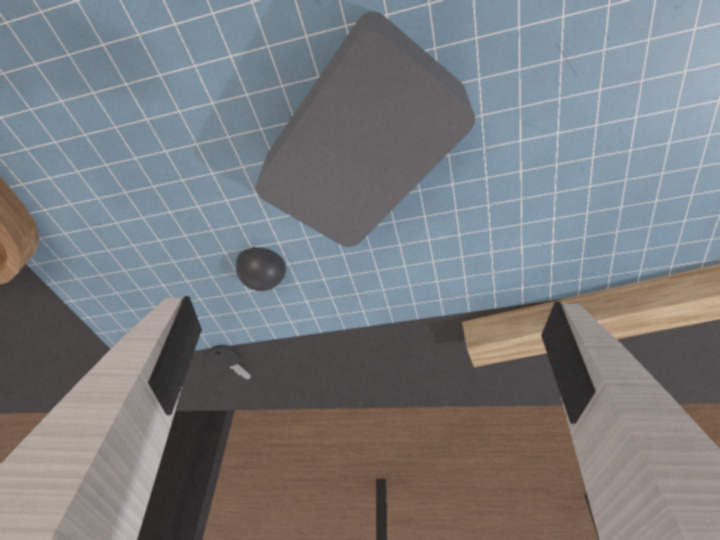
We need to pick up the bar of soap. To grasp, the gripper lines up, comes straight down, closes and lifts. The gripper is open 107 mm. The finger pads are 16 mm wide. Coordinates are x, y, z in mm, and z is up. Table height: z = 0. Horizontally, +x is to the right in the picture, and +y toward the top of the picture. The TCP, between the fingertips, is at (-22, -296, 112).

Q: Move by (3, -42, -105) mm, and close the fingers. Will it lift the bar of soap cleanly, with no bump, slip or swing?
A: No

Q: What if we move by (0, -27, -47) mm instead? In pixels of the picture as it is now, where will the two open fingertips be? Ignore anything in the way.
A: (243, 271) and (498, 274)

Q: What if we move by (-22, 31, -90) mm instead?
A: (187, 94) and (452, 95)

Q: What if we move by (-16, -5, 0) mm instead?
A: (150, 321) and (491, 327)

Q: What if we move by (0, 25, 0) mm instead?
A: (174, 250) and (573, 255)

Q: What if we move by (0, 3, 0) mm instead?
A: (194, 307) and (549, 312)

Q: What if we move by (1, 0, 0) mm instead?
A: (198, 312) and (548, 318)

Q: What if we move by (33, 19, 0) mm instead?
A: (297, 269) and (687, 275)
